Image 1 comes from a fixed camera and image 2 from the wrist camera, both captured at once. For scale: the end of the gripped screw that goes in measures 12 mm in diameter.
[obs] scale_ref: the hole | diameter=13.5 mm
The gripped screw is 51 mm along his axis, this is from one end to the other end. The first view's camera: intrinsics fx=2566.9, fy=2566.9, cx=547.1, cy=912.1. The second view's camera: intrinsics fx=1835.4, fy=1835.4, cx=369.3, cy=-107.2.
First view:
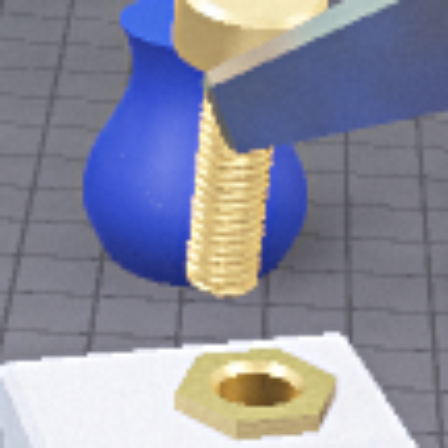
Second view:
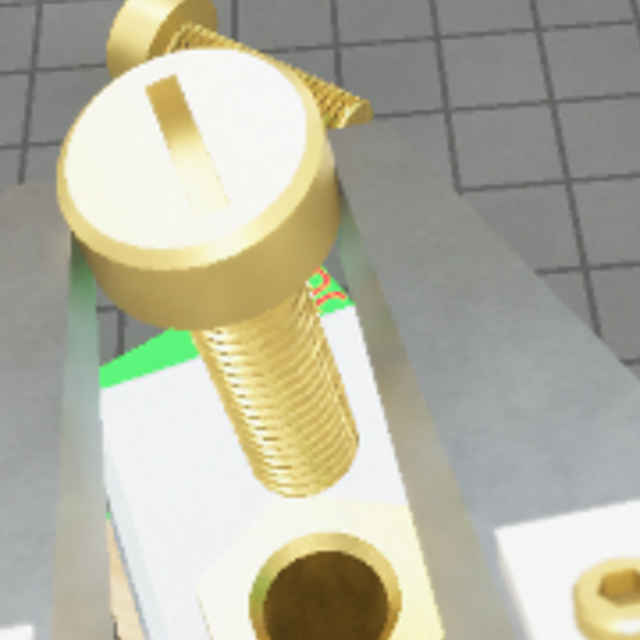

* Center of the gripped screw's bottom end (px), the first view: (221, 277)
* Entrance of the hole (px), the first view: (257, 383)
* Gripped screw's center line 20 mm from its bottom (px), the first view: (233, 169)
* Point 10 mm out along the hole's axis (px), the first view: (258, 329)
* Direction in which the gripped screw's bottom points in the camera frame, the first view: [-0.18, 0.69, 0.70]
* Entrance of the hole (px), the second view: (324, 600)
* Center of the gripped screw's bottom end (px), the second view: (304, 446)
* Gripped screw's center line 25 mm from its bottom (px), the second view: (252, 314)
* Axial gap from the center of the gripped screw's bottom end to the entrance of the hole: 19 mm
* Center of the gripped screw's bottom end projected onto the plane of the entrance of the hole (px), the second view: (317, 549)
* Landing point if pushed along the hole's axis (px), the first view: (220, 383)

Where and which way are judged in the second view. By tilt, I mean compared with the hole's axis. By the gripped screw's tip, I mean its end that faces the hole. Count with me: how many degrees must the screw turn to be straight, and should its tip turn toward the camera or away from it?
5 degrees, toward the camera.

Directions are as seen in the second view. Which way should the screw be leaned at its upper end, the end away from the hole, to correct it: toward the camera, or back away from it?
Back away from it

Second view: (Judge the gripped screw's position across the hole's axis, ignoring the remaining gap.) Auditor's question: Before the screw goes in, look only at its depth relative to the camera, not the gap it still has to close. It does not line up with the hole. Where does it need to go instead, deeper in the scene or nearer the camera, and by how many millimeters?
Nearer the camera, 6 mm

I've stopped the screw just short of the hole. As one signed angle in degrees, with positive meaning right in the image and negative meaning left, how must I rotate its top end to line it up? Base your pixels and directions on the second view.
7°

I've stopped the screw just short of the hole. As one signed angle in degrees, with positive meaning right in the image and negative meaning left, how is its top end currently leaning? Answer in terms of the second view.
-7°

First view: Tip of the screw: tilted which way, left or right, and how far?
5° to the left
